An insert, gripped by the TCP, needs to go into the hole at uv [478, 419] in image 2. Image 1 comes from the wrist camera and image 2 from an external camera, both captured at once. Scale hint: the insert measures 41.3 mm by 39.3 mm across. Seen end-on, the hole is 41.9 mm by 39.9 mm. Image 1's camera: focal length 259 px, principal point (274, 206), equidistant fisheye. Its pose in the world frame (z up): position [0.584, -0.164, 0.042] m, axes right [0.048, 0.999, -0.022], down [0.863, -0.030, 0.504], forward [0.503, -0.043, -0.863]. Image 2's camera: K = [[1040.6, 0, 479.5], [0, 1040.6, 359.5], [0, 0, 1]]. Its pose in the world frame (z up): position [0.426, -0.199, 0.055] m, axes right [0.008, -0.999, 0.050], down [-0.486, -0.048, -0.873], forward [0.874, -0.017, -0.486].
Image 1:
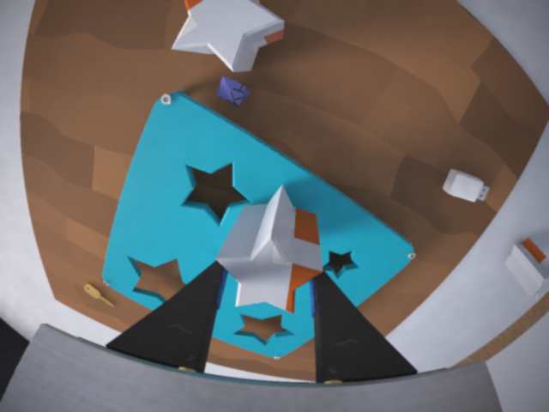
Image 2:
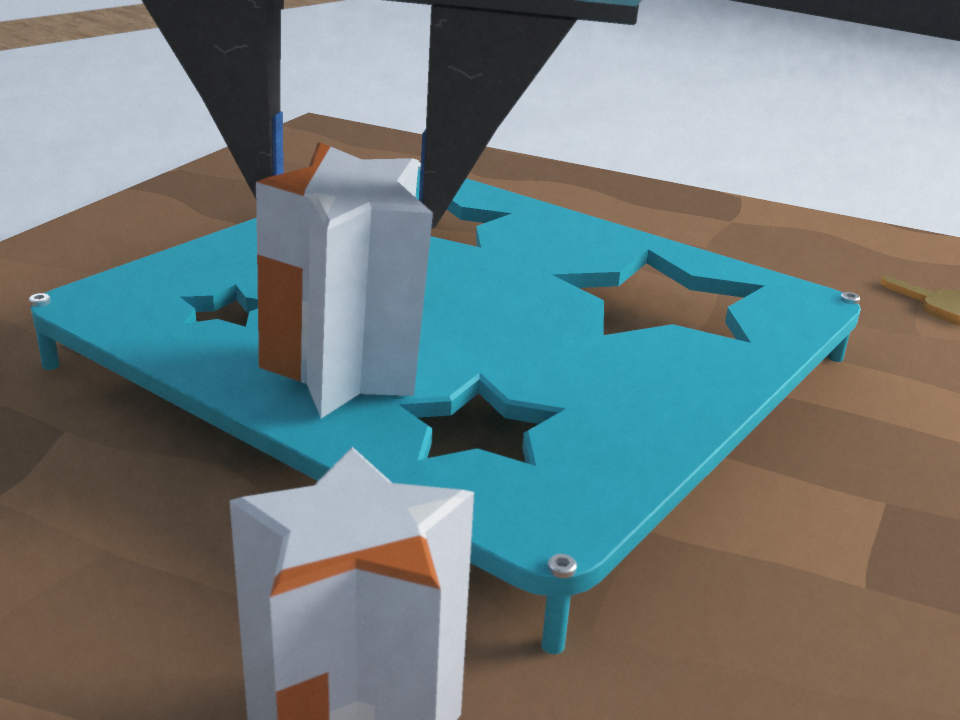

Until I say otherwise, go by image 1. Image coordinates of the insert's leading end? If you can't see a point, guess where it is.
(279, 219)
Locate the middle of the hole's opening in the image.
(213, 193)
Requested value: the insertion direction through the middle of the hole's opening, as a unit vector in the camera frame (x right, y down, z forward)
[0.02, -0.50, 0.86]
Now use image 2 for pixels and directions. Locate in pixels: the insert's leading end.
(342, 369)
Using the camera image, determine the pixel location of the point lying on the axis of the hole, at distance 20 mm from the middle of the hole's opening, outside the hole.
(482, 350)
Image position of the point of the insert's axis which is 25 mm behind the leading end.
(345, 292)
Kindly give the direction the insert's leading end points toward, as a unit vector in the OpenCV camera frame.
[-0.12, 0.79, 0.61]
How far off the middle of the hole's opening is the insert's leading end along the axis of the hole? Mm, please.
2.9 mm
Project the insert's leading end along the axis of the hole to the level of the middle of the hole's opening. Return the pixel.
(342, 378)
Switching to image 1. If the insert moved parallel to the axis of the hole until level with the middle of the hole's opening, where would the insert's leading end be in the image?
(279, 217)
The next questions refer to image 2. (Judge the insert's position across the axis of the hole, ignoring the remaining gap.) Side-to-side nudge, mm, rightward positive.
35.5 mm
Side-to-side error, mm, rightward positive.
-35.5 mm
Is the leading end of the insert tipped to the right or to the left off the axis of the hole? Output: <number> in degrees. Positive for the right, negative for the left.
-3.5
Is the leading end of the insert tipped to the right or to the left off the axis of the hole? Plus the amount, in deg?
left, 3.5°
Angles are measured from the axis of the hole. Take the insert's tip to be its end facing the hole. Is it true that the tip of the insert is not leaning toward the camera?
Yes
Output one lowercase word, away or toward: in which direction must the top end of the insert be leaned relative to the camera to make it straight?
away
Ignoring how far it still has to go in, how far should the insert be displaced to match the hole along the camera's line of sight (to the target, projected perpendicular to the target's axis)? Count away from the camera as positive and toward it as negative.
-19.1 mm
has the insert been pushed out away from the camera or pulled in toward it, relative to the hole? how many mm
pushed out away from the camera, 19.1 mm
